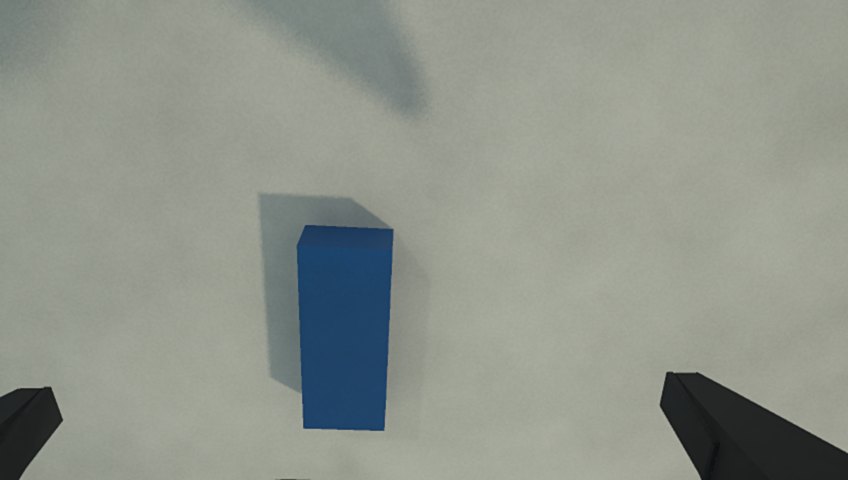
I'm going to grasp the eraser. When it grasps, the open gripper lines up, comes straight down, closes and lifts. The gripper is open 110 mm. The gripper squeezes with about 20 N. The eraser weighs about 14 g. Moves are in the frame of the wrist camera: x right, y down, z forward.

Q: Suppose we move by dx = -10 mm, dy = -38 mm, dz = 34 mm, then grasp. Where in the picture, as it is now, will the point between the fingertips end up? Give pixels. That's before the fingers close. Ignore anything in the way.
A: (334, 201)

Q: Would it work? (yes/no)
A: no

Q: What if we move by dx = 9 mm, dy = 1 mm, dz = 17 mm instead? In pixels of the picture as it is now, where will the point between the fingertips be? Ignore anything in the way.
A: (412, 379)

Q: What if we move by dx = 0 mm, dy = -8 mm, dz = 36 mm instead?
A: (378, 324)

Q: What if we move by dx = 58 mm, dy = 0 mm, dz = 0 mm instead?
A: (680, 395)
